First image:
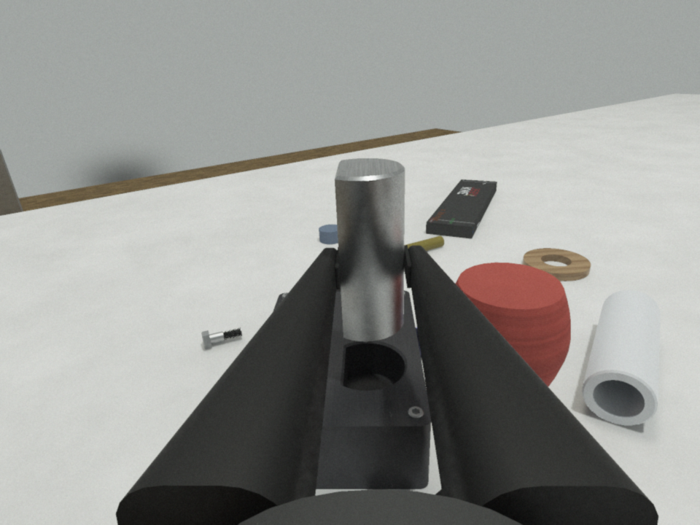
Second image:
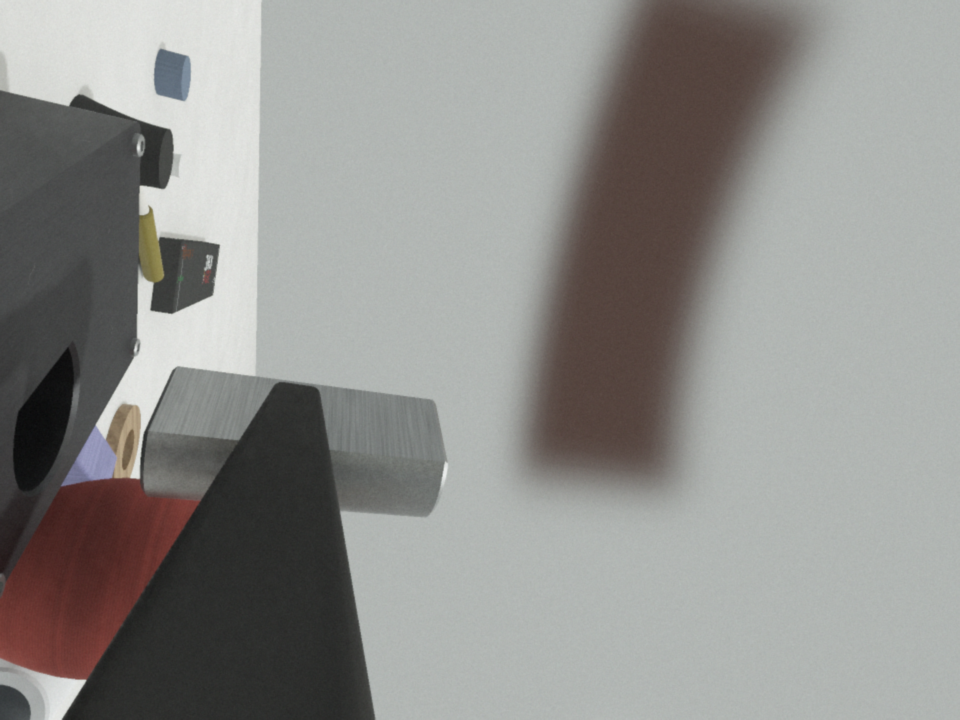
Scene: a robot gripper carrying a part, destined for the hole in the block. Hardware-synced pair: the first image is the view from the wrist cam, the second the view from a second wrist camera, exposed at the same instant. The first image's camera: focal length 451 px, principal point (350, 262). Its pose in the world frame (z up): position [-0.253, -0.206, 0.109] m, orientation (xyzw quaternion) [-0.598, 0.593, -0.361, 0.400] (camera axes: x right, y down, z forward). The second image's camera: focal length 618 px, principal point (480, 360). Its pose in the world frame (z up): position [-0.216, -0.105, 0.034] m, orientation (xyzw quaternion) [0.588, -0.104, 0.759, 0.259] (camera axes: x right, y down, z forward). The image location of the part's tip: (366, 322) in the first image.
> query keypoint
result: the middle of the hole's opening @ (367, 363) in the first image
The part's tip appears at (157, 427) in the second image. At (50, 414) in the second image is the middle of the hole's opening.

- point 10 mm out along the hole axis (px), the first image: (366, 344)
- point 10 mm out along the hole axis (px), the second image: (102, 420)
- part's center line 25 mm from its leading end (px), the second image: (272, 439)
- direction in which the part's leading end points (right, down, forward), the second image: [-0.95, -0.15, -0.29]
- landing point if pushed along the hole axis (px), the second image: (50, 415)
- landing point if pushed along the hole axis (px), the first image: (367, 363)
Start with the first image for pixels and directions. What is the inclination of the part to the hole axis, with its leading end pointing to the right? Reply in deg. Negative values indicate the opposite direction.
0
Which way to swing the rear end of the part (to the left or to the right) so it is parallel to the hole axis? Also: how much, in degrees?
0°
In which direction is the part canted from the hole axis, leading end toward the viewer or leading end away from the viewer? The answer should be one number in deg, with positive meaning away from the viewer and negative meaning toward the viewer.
0
